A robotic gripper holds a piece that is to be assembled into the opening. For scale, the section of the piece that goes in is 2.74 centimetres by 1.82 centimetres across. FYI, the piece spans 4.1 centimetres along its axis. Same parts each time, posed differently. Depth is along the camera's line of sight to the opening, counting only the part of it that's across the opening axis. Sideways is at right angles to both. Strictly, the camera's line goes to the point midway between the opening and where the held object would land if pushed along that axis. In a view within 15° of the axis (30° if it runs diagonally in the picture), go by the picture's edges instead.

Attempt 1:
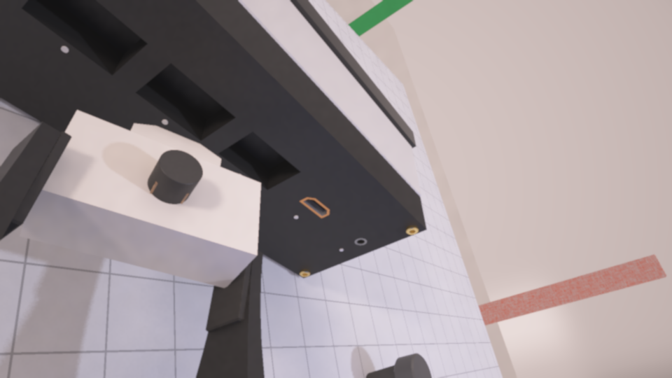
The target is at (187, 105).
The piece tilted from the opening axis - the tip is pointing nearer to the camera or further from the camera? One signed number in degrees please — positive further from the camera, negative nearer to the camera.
+4
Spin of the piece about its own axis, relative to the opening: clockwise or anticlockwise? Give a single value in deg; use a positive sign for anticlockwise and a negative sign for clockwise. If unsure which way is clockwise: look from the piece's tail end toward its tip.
+18
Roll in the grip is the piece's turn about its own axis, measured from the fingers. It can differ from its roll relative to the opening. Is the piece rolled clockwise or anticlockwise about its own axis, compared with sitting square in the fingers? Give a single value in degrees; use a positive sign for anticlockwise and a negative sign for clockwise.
+18
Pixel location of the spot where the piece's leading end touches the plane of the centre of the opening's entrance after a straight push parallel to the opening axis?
(183, 113)
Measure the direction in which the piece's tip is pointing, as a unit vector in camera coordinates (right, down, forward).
[-0.08, -0.73, 0.67]
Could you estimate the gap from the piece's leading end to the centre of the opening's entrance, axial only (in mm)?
16.2 mm

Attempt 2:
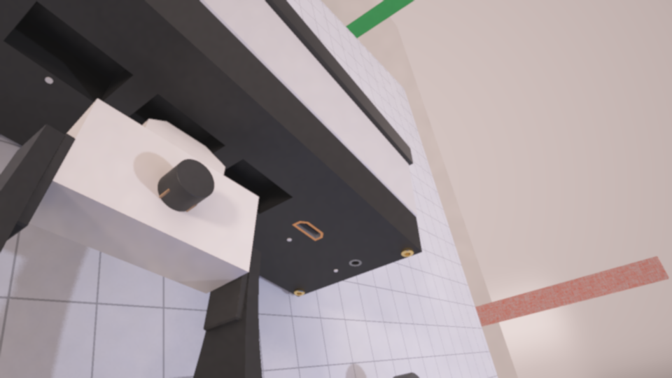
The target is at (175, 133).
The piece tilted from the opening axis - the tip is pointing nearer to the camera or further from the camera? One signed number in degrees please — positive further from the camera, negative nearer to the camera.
0
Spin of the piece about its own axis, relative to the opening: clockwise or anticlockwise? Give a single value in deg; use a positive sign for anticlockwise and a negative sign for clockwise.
+5
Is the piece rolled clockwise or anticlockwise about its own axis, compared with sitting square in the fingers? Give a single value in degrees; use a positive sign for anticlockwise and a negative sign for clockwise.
+5
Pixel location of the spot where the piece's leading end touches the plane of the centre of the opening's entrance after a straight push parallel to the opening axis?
(182, 129)
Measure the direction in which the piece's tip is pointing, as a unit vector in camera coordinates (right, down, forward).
[-0.02, -0.77, 0.64]
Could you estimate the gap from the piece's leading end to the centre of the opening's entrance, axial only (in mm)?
6.2 mm

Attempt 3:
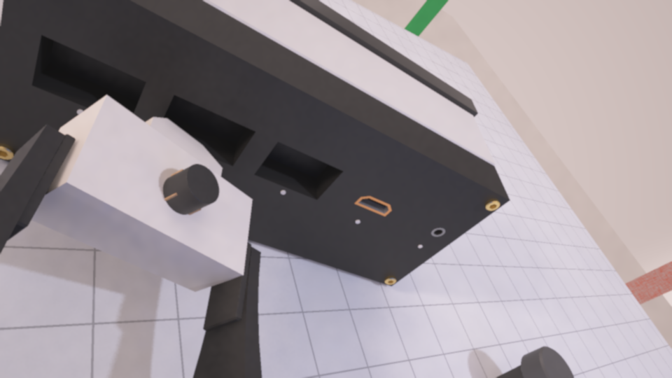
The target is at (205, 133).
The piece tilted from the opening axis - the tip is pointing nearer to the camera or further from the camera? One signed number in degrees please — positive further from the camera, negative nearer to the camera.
-6
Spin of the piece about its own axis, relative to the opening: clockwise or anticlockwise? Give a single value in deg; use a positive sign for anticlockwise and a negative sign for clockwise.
-23
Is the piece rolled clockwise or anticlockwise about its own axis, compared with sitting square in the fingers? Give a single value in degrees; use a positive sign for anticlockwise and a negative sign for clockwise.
-3
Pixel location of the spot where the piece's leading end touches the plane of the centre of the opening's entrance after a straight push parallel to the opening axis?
(178, 128)
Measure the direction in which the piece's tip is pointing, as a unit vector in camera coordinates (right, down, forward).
[-0.03, -0.79, 0.61]
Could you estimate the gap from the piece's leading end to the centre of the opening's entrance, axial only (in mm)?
5.2 mm

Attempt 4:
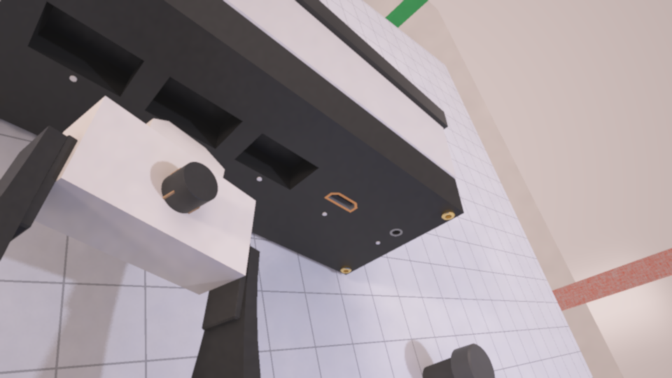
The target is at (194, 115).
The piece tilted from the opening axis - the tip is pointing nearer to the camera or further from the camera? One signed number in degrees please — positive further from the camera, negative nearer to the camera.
0
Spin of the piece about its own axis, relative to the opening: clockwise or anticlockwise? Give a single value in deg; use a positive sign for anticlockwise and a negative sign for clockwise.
-11
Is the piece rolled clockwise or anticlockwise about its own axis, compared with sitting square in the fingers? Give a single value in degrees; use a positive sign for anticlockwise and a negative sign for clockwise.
0
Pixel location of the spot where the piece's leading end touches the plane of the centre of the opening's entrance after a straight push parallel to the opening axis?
(187, 112)
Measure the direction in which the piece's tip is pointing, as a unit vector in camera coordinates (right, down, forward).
[-0.02, -0.77, 0.64]
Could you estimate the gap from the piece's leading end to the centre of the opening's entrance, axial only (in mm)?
14.9 mm

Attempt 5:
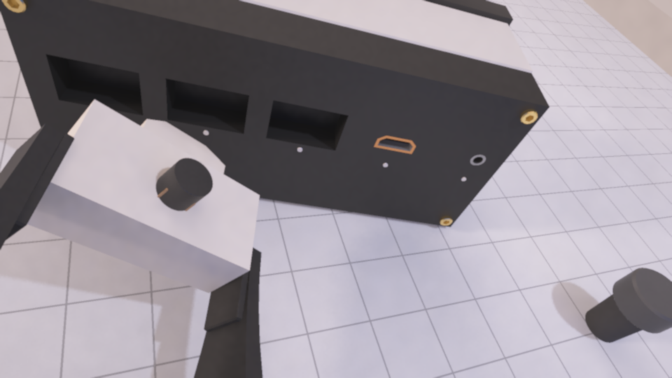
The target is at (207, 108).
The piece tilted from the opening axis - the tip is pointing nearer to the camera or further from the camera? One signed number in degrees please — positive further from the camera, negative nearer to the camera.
0
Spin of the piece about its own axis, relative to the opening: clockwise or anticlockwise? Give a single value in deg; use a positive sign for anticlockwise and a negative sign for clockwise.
-32
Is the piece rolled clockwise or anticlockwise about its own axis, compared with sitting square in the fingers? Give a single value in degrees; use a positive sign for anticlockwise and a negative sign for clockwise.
+7
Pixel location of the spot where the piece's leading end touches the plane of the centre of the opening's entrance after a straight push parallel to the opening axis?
(190, 104)
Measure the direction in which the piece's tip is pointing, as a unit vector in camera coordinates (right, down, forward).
[-0.02, -0.77, 0.64]
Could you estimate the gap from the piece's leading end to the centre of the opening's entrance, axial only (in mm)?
19.4 mm

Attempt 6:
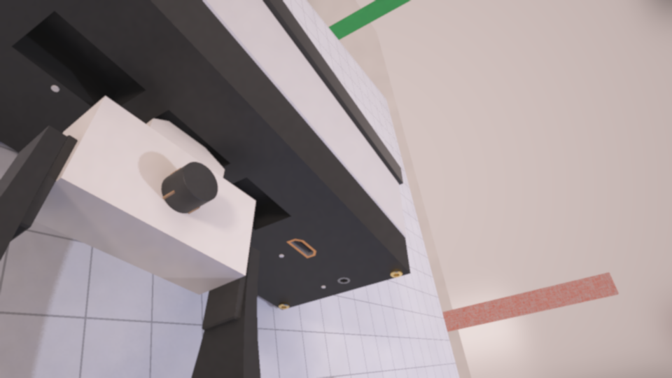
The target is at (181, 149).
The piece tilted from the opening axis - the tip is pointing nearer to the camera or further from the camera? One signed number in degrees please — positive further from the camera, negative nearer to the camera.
0
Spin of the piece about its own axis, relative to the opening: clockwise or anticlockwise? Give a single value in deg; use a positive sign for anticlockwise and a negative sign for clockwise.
+5
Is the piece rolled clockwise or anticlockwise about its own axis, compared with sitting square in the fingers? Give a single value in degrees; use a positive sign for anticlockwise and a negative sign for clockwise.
0
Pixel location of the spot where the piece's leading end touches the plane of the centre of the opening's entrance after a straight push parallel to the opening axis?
(178, 141)
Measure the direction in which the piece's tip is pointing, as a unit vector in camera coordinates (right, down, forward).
[-0.02, -0.77, 0.64]
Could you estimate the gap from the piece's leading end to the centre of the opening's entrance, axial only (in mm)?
0.1 mm

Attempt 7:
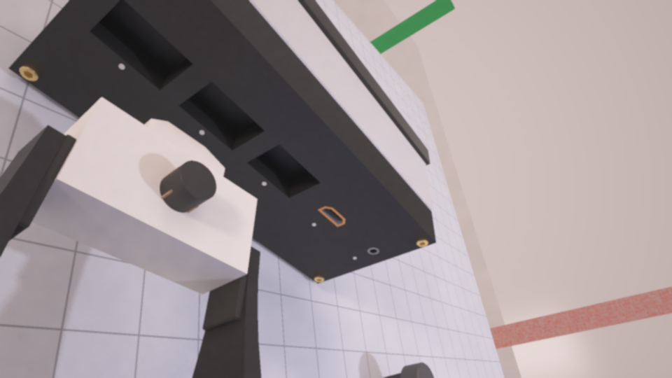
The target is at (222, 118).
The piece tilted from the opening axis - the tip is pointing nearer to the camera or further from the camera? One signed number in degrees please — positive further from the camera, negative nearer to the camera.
0
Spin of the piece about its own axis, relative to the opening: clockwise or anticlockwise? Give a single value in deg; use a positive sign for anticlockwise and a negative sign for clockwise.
+2
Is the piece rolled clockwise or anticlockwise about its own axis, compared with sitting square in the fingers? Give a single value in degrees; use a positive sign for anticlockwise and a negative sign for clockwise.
+2
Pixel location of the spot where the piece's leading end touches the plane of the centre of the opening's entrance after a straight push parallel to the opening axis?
(198, 93)
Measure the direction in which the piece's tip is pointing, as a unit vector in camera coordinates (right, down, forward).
[-0.02, -0.77, 0.64]
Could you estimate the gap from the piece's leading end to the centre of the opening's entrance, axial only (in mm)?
27.0 mm

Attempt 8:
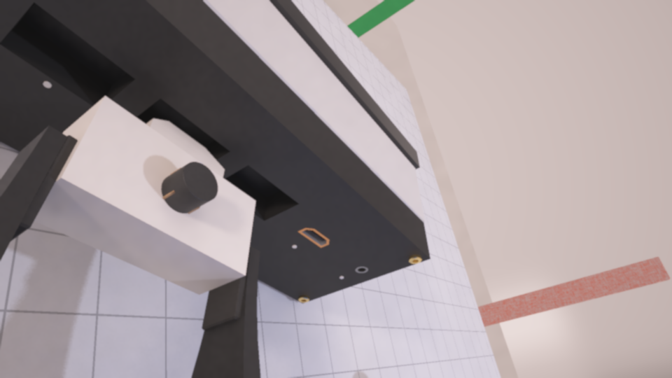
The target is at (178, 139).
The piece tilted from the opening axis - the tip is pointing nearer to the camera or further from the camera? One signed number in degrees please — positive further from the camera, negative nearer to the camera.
0
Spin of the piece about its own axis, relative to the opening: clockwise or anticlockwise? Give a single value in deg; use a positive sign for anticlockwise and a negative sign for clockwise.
0
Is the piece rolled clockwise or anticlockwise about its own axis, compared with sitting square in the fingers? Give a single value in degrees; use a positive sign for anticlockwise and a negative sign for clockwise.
0
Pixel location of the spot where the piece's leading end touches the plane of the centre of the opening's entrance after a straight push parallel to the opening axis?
(178, 139)
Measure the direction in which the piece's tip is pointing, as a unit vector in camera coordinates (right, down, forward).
[-0.02, -0.77, 0.64]
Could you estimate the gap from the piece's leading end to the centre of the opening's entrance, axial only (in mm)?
0.9 mm
